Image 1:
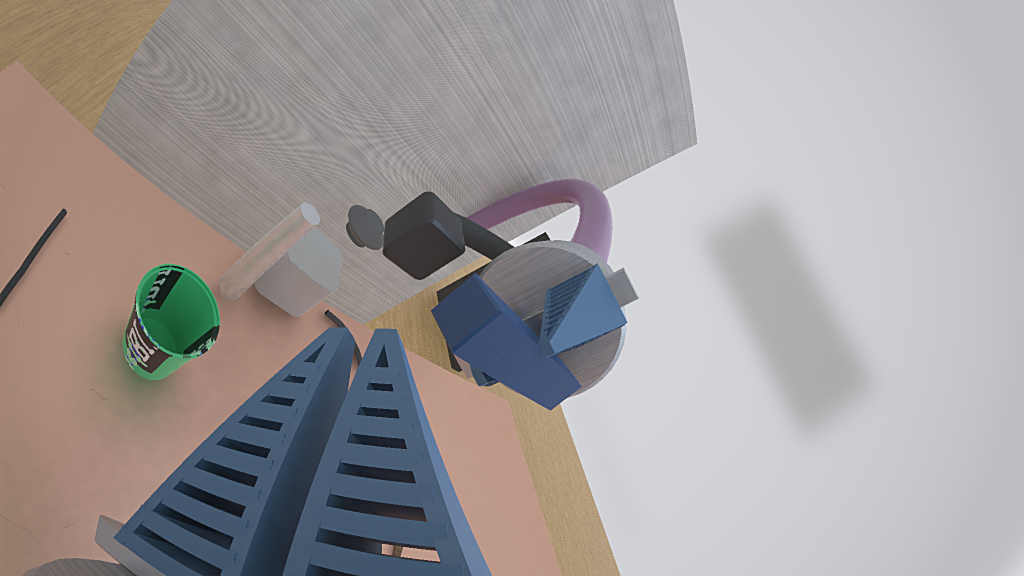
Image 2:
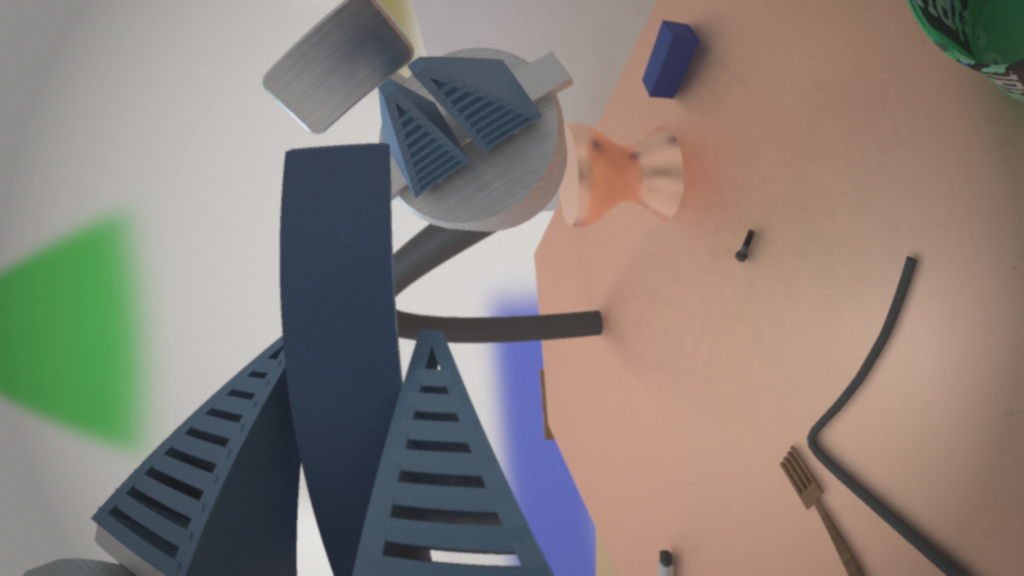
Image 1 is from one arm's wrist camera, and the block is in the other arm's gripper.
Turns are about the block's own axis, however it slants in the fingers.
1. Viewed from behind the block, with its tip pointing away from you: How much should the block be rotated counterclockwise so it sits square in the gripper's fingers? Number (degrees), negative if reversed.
18

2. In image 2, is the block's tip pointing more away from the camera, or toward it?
Away
